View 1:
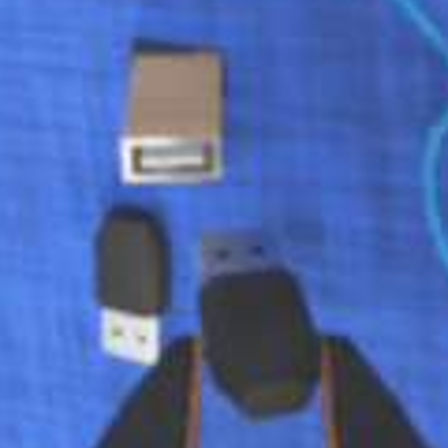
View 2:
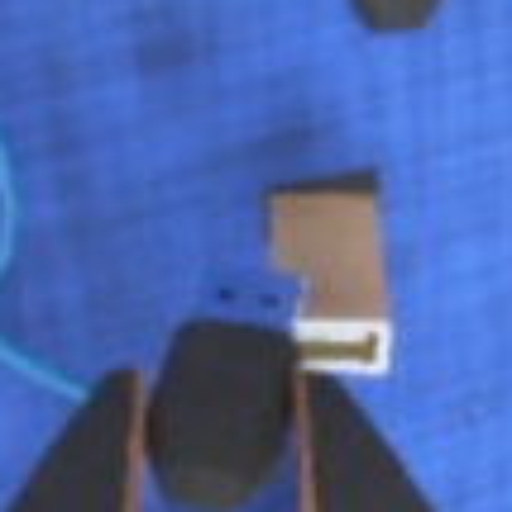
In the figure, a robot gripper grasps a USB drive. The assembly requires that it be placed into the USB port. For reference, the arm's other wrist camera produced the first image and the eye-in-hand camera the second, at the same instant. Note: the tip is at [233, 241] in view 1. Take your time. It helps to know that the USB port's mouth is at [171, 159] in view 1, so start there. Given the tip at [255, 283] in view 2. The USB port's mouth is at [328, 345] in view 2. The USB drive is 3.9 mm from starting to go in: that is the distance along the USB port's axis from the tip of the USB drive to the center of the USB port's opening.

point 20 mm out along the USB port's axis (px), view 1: [165, 241]
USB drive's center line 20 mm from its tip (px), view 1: [258, 332]
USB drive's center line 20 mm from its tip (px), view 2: [223, 400]
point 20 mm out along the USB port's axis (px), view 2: [335, 468]
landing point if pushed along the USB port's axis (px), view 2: [256, 262]
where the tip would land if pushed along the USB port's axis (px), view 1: [232, 225]
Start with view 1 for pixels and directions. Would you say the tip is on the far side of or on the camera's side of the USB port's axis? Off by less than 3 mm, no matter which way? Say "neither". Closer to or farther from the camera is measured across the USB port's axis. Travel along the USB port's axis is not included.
far side
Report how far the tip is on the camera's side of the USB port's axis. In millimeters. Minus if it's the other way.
-12.0
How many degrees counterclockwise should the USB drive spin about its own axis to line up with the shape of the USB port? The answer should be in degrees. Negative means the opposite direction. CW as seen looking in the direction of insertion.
0
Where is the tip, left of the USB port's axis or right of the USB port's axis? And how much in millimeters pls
9.7 mm right
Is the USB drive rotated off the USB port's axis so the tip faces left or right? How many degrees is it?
9° left
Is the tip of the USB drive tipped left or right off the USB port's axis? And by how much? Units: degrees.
9° left
